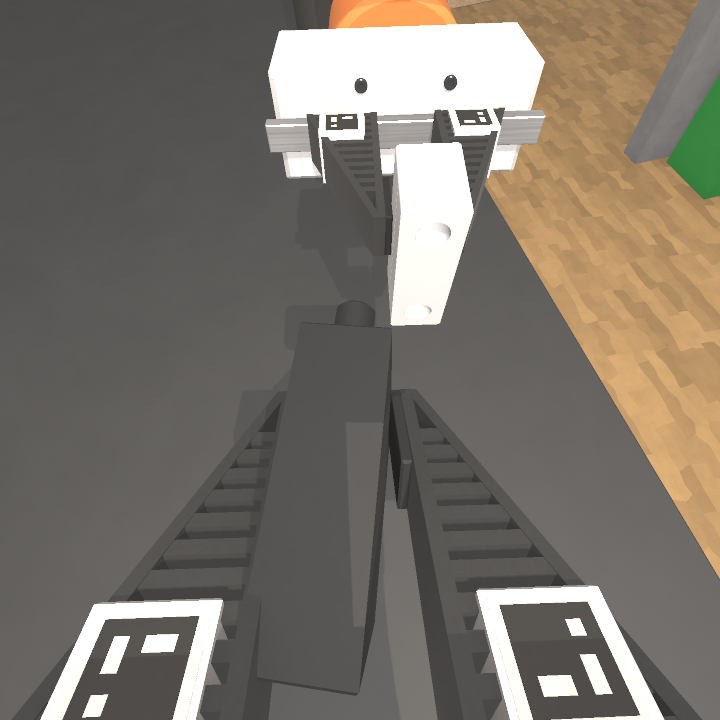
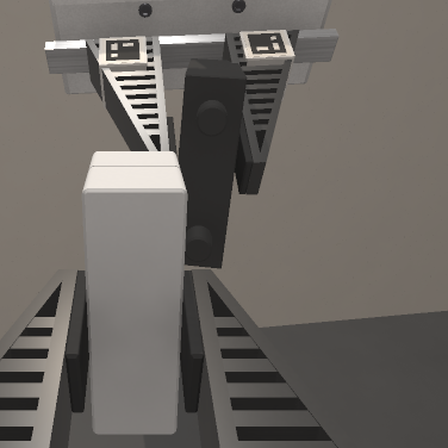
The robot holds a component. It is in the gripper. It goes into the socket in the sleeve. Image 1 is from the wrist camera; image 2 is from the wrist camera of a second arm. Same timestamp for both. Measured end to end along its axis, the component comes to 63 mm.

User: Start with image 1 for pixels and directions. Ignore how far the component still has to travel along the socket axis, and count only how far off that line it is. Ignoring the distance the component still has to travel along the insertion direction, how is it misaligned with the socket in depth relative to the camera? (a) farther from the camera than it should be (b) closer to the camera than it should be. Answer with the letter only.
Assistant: b

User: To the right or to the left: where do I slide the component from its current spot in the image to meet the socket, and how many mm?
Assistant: To the right, 18.4 mm

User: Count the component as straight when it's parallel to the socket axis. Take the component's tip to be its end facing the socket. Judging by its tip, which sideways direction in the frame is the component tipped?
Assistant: Right

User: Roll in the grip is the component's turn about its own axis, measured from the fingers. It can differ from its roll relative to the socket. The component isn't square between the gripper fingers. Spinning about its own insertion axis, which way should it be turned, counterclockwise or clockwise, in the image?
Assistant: clockwise

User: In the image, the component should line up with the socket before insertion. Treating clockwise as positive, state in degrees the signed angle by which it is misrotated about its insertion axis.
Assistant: -3°

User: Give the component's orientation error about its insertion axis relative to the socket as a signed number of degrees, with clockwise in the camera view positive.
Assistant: -3°
